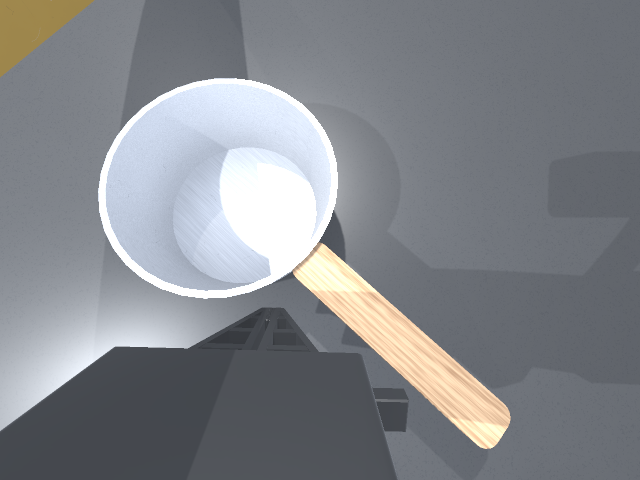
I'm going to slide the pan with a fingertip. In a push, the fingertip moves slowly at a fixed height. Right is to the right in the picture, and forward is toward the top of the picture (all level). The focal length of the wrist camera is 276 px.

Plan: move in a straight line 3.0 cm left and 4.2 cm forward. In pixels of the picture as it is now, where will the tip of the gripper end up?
[222, 242]

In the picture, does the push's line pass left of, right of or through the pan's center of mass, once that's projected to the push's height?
Left of it

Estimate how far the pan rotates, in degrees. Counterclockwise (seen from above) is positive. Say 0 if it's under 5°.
-19
